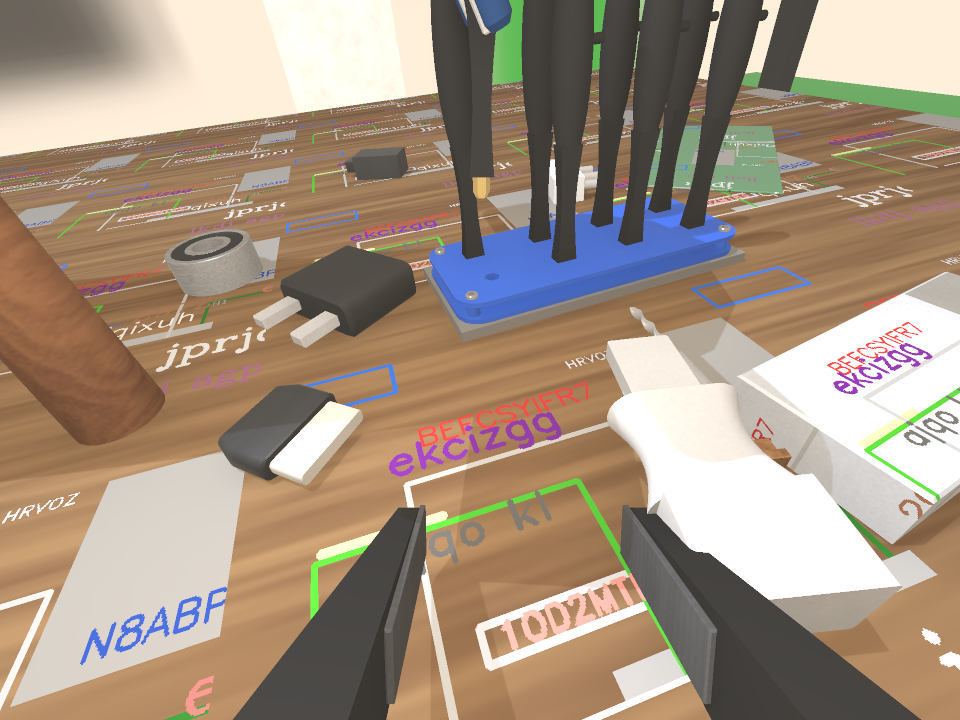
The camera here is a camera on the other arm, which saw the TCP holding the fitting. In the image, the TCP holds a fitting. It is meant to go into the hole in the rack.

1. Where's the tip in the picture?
[481, 197]
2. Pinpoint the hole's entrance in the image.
[492, 276]
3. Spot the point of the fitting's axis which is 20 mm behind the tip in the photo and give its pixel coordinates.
[481, 127]
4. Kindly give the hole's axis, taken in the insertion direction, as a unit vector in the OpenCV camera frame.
[0.08, 0.77, 0.63]
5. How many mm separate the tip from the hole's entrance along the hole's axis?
28.7 mm
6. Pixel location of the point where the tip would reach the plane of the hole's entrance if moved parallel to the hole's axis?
[487, 276]
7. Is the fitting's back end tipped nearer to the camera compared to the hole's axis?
no
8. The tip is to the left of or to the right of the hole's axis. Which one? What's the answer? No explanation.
left
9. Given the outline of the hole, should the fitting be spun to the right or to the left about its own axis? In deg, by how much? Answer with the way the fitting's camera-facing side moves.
Can't tell exactly from this view: somewhere between 10.0° right and 38.0° right. A closer look or another angle would help.
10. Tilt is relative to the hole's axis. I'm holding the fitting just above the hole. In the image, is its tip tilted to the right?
No
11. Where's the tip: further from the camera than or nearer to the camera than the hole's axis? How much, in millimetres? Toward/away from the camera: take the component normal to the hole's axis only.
0.4 mm further
